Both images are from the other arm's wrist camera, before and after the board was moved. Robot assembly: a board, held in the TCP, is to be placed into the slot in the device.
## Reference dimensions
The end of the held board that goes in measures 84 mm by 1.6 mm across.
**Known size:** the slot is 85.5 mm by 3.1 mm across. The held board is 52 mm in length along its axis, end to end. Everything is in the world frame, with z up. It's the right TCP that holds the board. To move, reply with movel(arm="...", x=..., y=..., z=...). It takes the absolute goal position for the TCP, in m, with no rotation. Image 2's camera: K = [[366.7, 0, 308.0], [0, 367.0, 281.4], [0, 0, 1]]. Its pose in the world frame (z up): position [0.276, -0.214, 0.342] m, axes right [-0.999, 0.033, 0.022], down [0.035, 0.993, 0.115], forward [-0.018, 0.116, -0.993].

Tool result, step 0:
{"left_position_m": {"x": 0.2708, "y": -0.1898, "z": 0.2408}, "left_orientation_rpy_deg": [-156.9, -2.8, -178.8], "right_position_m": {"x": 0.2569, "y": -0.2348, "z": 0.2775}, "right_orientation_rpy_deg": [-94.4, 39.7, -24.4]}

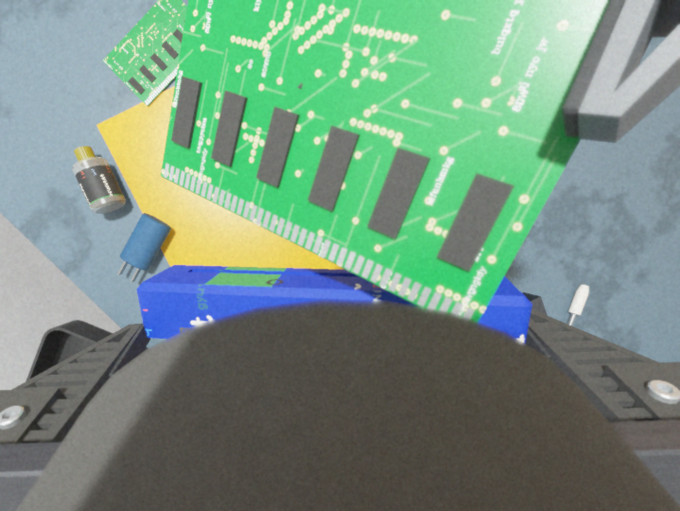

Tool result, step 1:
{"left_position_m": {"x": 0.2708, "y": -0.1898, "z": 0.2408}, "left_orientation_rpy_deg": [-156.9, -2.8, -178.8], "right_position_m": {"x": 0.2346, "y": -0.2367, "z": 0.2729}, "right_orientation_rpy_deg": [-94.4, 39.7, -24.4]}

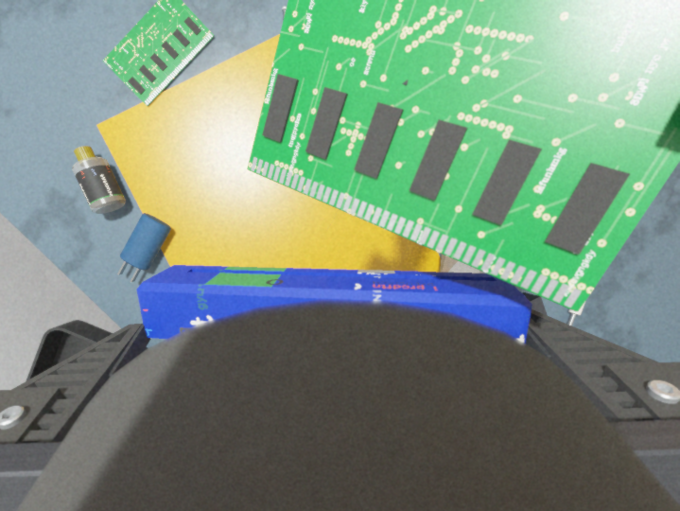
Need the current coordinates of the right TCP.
{"x": 0.2346, "y": -0.2367, "z": 0.2729}
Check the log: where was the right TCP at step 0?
{"x": 0.2569, "y": -0.2348, "z": 0.2775}
